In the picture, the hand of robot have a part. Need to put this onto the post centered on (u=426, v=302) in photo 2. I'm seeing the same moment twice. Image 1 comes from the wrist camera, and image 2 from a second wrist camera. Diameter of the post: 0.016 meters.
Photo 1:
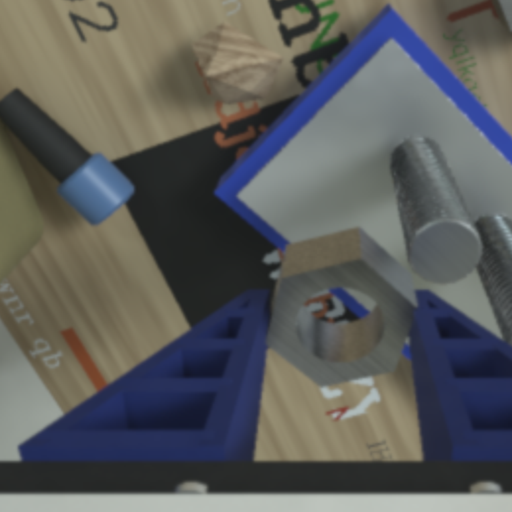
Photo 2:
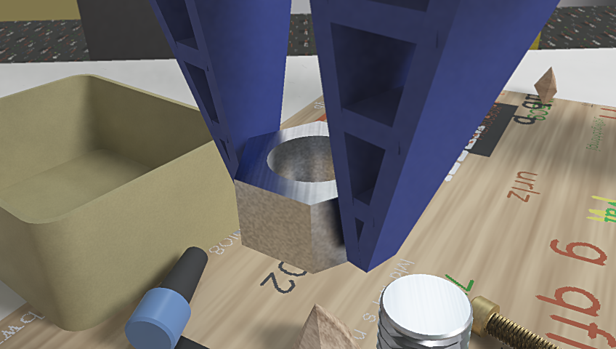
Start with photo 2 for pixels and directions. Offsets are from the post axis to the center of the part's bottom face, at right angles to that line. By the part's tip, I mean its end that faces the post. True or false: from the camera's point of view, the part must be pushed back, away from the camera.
False
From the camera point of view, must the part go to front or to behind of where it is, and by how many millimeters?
To front, 11 mm
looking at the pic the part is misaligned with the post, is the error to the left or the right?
to the left
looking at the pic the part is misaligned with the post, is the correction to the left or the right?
to the right
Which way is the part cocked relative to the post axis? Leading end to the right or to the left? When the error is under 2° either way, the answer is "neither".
neither
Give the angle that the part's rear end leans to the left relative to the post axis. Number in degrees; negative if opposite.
1
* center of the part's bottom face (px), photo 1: (340, 289)
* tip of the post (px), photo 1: (445, 253)
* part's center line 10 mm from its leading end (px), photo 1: (340, 316)
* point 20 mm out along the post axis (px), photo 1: (460, 301)
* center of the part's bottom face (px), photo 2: (317, 221)
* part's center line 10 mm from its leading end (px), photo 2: (315, 175)
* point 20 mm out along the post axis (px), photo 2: (437, 202)
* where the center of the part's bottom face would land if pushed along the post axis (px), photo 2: (317, 253)
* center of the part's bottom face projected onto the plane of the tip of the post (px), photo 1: (339, 272)
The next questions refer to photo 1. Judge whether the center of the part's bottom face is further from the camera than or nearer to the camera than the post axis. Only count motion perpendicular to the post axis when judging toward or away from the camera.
further
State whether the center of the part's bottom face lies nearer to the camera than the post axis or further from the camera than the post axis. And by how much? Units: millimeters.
further, 1 mm
